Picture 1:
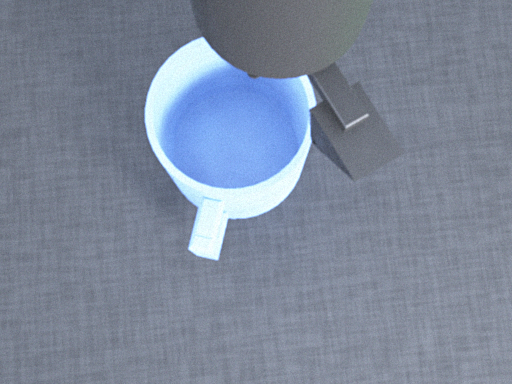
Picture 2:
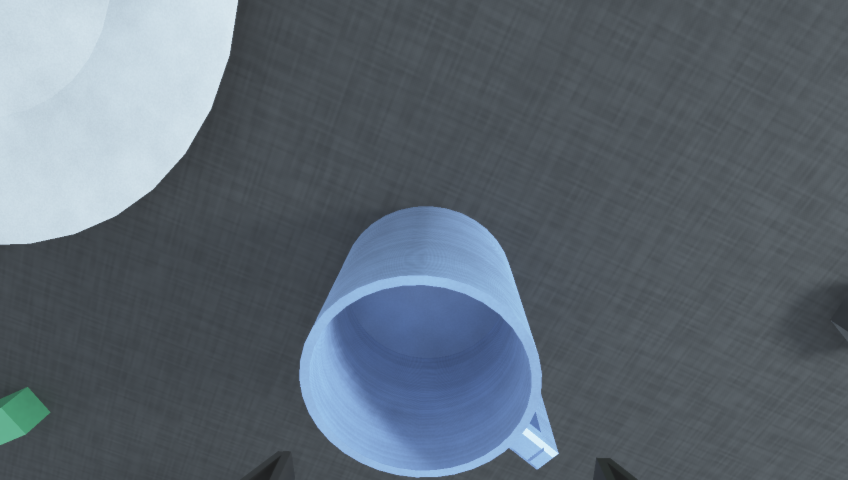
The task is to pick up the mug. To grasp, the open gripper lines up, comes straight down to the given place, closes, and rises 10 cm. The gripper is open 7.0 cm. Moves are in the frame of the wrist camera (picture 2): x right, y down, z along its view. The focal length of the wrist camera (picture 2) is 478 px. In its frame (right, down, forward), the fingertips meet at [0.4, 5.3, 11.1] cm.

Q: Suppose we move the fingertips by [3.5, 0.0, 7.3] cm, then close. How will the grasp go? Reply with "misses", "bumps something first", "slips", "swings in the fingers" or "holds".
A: holds

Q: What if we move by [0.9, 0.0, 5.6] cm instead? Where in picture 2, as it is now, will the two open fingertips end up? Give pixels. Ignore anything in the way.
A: [361, 390] and [561, 393]

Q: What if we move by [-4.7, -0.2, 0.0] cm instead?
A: [95, 455] and [391, 462]
